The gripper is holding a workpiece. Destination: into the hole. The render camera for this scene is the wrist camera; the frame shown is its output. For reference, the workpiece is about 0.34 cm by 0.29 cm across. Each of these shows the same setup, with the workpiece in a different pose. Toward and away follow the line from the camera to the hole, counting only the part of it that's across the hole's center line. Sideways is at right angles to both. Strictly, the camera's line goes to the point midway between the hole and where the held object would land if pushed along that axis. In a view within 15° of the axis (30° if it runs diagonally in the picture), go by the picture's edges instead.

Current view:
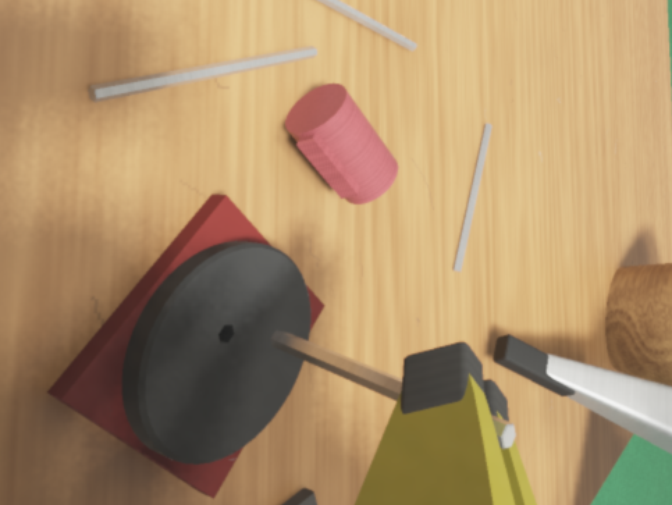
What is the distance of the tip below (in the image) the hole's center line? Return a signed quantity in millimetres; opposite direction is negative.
-1.5
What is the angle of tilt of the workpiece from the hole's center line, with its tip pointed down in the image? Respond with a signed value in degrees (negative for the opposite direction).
-5
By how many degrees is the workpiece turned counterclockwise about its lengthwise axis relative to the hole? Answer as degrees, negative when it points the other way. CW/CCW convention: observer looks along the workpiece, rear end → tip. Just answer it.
0
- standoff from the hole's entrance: 12.5 mm

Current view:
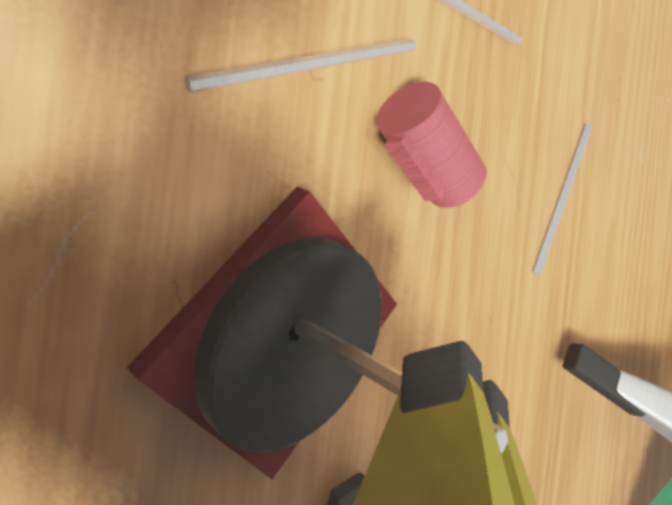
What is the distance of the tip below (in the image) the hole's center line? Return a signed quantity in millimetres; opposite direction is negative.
-1.3
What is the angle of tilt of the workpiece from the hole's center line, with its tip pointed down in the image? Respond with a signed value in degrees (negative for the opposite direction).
1
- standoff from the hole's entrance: 0.4 mm

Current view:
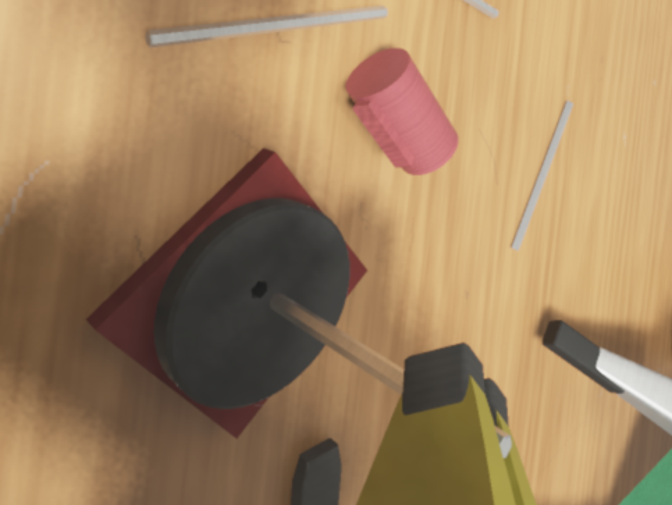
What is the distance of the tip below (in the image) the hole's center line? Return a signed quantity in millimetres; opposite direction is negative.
0.0
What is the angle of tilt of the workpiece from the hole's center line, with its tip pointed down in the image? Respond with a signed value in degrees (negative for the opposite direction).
0
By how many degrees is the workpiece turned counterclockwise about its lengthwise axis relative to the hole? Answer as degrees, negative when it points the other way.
0
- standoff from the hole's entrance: 6.4 mm

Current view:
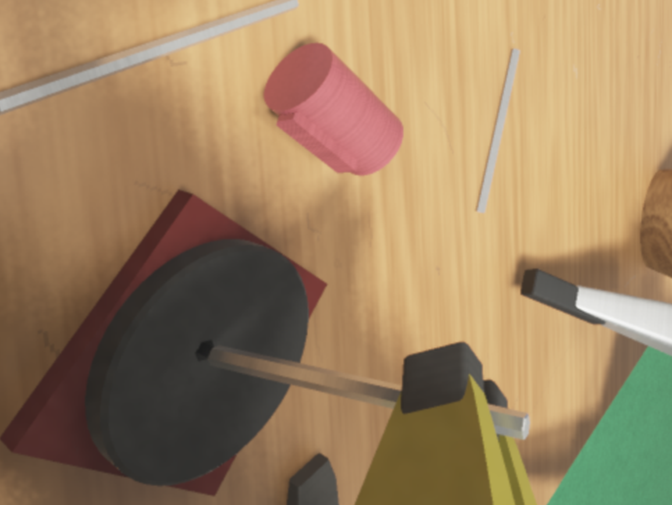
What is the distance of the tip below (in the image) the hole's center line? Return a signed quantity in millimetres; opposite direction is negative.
-0.1
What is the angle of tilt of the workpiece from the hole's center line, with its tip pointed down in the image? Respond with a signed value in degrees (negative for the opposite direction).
11
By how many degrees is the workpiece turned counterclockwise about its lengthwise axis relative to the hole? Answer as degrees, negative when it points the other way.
2
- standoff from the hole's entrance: 4.3 mm

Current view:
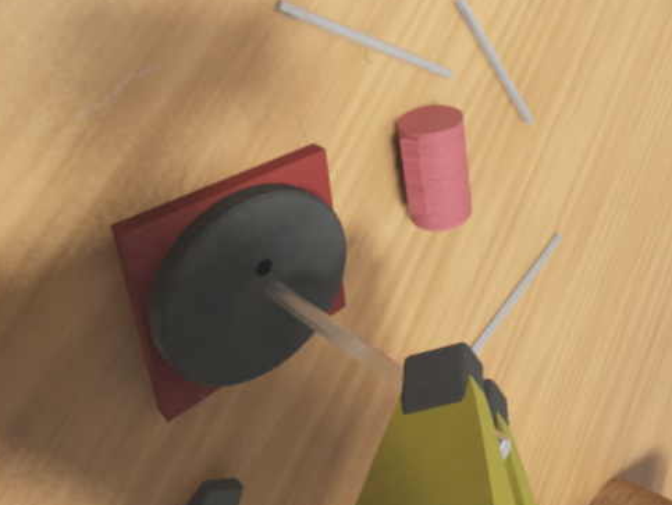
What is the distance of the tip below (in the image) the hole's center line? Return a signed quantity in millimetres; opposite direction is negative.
2.0
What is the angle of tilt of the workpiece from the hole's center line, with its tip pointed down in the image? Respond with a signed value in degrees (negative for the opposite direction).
3
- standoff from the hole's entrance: 7.5 mm

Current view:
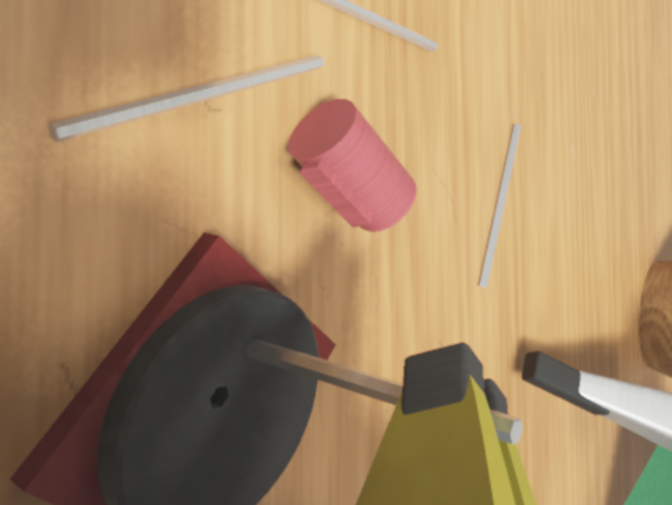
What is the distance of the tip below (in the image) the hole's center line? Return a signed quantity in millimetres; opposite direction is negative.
-9.2
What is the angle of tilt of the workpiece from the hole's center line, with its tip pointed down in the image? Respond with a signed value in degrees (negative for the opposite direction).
1
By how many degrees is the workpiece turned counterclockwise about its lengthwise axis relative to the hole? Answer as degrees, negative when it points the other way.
0
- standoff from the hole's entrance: 0.2 mm

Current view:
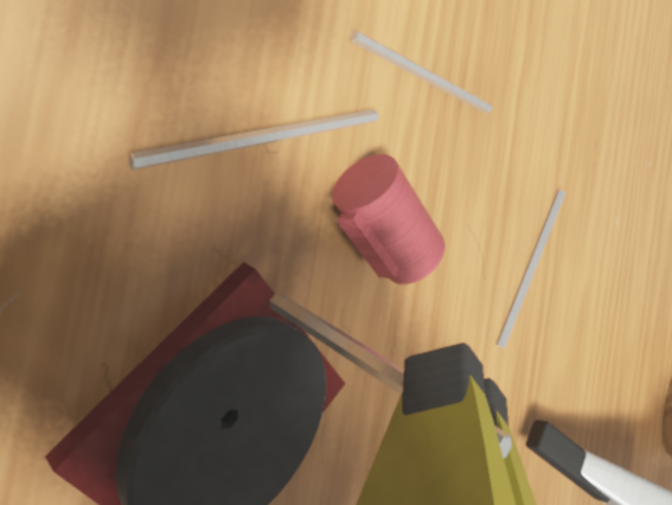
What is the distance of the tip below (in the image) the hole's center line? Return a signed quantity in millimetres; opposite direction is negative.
-20.8
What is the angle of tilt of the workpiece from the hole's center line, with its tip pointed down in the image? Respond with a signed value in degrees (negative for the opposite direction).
0
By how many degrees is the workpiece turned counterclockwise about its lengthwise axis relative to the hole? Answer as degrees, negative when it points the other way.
4
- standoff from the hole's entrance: 4.9 mm

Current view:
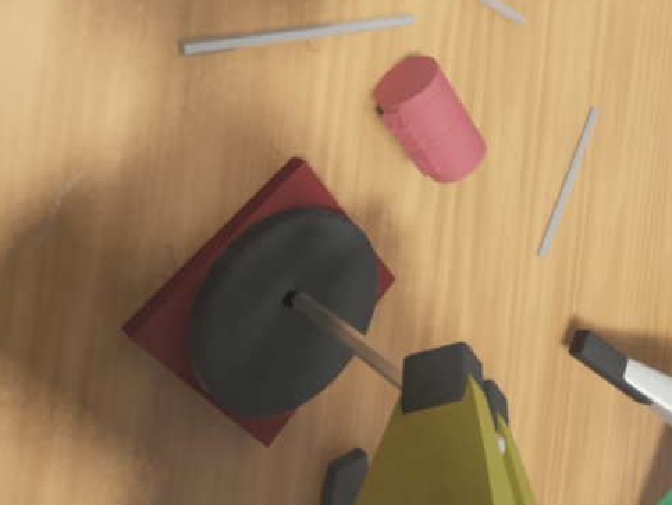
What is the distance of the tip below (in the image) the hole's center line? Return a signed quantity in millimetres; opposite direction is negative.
-0.9
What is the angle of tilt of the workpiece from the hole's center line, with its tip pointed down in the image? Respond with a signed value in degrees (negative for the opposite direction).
-2
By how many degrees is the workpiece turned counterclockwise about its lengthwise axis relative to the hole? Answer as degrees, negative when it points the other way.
11
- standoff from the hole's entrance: 1.3 mm
